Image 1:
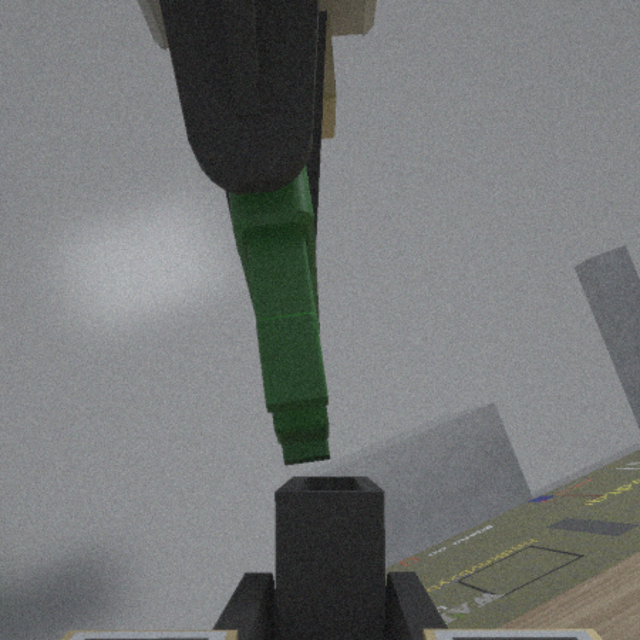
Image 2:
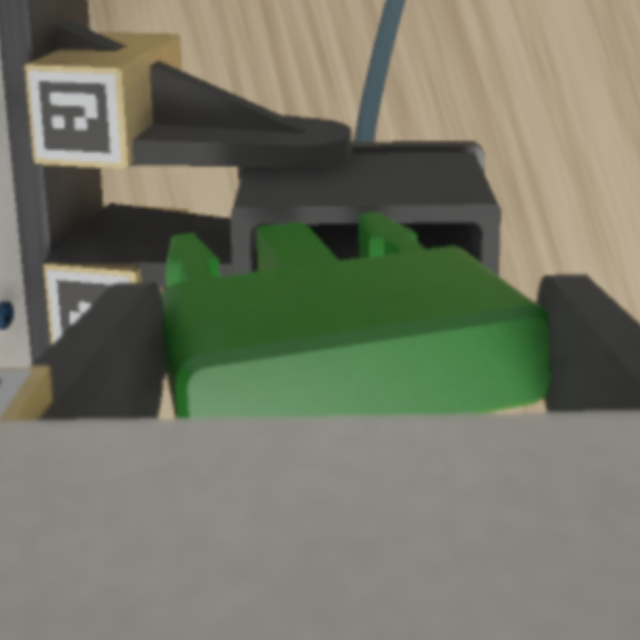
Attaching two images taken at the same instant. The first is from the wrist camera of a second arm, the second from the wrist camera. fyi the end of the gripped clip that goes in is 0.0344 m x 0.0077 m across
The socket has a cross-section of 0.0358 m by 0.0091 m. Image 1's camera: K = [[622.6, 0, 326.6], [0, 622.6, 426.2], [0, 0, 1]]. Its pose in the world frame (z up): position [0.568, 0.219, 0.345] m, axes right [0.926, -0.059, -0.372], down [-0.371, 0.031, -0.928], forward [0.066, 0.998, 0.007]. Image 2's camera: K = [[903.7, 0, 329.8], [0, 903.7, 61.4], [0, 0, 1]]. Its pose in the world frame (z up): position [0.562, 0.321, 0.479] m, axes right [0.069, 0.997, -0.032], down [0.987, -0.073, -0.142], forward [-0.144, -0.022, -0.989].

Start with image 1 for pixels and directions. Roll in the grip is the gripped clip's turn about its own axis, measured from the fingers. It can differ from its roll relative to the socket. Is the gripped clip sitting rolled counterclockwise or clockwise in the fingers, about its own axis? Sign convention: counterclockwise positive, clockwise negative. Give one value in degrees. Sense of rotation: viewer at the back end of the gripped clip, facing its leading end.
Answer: 1

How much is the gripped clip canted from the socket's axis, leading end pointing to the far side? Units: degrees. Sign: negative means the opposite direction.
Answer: -16

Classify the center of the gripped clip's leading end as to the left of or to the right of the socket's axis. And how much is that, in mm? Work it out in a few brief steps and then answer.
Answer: Leading end at (303, 436), socket at (329, 482)
Gap along the axis ≈ 7.4 mm
Pushed straight in, it lands at (303, 488)
Its miss has a component of 26.3 px left
Scale that way ≈ 6.48 px/mm
Offset = 26.3 / 6.48 = 4.1 mm
Answer: 4.1 mm left

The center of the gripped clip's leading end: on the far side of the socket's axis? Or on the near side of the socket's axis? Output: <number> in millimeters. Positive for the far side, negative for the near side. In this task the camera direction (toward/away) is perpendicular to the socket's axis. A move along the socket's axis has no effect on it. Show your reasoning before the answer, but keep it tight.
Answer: Image 1: leading end at (303, 436), socket at (329, 482)
Image 2: leading end at (280, 249), socket at (366, 250)
Let g be the gap along the axis, d the offset away from image 1's camera, and s the offset to the right in image 1
s ≈ -4.1 mm
In image 1 it looks 6.6 mm out along the axis: 1.0 g + 0.06 d = 6.6
In image 2 it looks -12.4 mm across the axis (right is positive): 1.0 d - 0.05 s = -12.4
Solving: g = 7.4 mm, d = -12.6 mm
Answer: -12.6
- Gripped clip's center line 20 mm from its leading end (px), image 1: (286, 313)
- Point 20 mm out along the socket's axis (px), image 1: (329, 361)
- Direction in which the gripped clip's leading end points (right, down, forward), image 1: [0.14, 0.95, -0.30]
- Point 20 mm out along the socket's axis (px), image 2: (371, 316)
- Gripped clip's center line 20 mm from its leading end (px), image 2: (313, 295)
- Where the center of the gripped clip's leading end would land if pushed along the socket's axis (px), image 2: (283, 228)

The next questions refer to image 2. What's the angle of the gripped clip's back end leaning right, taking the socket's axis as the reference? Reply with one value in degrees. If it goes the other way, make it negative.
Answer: 15

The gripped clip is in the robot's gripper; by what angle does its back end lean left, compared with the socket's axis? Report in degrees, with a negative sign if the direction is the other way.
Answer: -15
